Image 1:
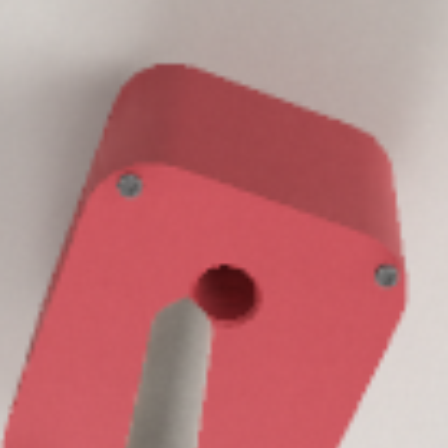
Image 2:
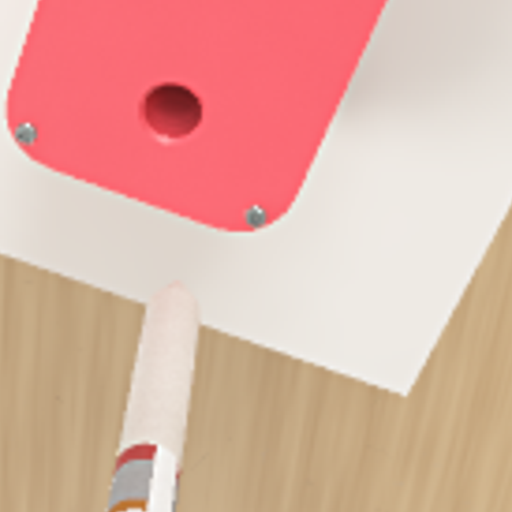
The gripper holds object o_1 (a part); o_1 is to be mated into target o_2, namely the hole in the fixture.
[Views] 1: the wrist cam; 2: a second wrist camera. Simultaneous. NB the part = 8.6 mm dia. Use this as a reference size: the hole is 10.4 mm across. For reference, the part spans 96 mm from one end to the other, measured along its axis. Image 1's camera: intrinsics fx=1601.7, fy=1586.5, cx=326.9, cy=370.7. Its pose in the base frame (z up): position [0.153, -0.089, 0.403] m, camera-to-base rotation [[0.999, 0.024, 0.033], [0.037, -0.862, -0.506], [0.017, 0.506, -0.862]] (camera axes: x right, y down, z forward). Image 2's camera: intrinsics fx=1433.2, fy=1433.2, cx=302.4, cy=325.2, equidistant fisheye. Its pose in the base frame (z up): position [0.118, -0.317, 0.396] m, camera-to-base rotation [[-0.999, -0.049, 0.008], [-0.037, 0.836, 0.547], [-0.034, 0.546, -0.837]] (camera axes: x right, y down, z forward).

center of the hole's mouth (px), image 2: (172, 113)
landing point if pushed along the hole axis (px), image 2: (197, 192)
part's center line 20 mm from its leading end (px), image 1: (173, 377)
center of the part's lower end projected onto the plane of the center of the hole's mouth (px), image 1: (198, 209)
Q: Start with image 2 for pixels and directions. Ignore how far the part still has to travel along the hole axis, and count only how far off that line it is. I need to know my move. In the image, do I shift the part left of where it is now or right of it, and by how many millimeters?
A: Left of it, 8 mm
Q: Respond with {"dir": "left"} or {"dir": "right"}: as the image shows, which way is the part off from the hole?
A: {"dir": "right"}
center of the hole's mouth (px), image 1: (225, 295)
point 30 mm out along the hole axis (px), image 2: (150, 193)
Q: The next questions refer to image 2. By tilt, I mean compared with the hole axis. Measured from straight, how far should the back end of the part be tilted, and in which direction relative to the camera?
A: 1.7°, away from the camera
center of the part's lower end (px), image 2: (177, 286)
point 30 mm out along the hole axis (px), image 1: (217, 389)
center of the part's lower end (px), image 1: (186, 303)
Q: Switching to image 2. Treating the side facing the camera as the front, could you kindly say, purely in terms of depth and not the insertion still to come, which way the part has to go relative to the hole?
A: Toward the front
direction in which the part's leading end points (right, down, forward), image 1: [0.01, -0.53, 0.85]
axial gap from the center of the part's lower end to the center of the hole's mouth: 32 mm
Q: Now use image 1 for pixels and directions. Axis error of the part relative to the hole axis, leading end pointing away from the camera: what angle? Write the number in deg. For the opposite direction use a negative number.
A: -1.5
